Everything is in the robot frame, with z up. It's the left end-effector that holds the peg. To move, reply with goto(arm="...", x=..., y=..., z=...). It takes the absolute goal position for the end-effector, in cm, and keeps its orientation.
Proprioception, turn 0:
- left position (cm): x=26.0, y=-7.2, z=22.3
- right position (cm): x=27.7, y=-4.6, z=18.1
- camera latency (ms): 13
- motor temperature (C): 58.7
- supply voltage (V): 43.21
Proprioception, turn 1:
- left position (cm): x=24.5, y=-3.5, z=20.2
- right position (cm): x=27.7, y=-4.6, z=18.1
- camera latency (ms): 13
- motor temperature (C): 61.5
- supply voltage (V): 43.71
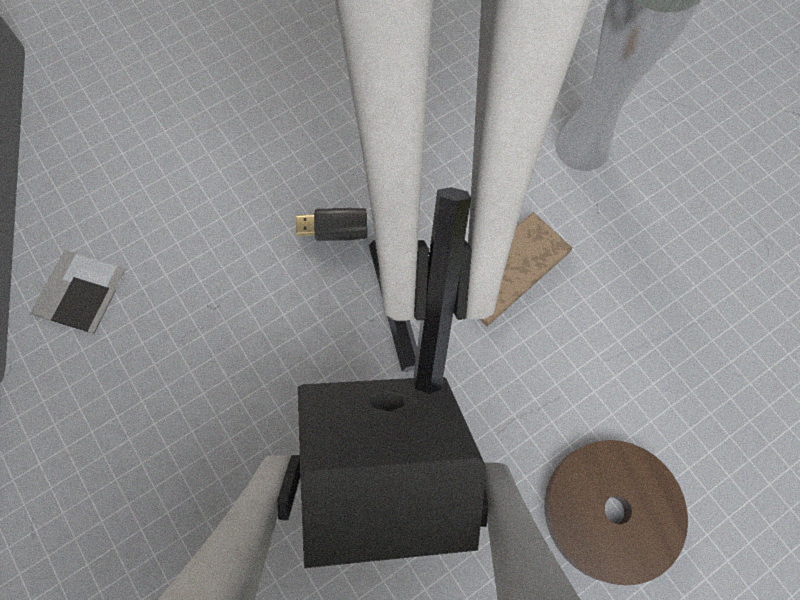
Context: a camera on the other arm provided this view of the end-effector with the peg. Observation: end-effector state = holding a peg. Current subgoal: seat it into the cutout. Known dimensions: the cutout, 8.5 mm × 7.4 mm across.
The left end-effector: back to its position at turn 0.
goto(arm="left", x=26.0, y=-7.2, z=22.3)
